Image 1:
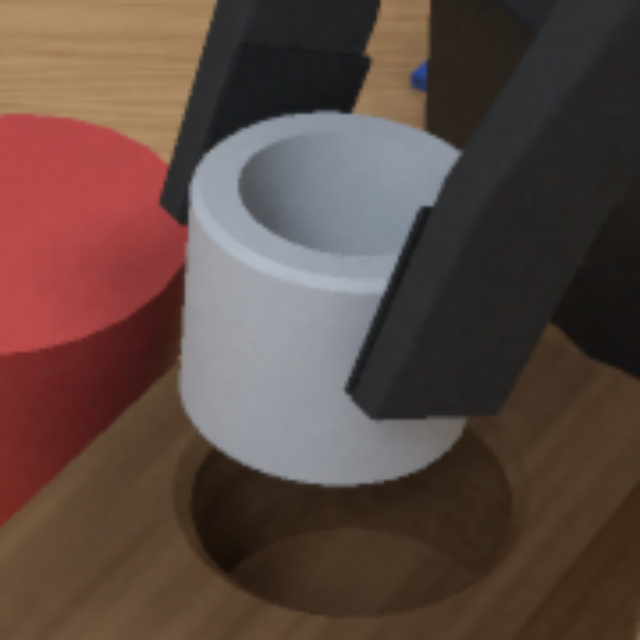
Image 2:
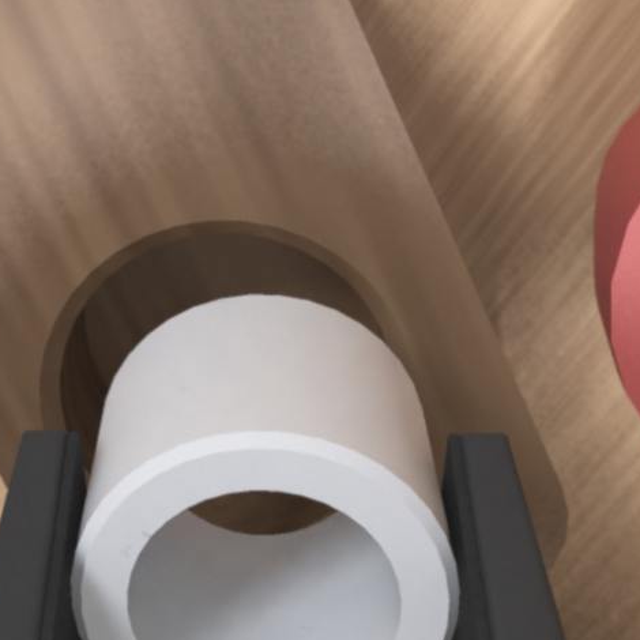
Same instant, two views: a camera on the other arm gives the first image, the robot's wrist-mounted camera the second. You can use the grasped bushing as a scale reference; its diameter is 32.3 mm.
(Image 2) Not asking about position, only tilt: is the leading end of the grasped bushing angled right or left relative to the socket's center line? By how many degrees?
0.1° left
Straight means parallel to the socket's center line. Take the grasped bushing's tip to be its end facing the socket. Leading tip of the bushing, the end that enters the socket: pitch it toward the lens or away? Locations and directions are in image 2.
Away
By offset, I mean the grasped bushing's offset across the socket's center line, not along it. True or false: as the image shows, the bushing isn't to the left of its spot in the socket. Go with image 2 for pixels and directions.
True
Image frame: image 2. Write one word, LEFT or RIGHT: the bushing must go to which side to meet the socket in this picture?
LEFT
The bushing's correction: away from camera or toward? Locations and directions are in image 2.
Away from the camera.
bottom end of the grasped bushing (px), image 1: (324, 390)
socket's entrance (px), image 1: (351, 486)
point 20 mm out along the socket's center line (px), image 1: (353, 351)
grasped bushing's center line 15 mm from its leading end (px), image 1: (337, 278)
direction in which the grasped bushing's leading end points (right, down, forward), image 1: [-0.08, 0.69, 0.72]
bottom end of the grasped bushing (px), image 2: (262, 440)
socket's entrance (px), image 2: (225, 400)
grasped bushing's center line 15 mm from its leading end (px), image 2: (262, 529)
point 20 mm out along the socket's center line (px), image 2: (221, 487)
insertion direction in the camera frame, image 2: [0.07, -0.25, 0.96]
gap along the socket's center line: 12.2 mm
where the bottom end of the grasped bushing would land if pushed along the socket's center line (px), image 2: (261, 391)
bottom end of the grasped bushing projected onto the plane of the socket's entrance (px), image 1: (324, 470)
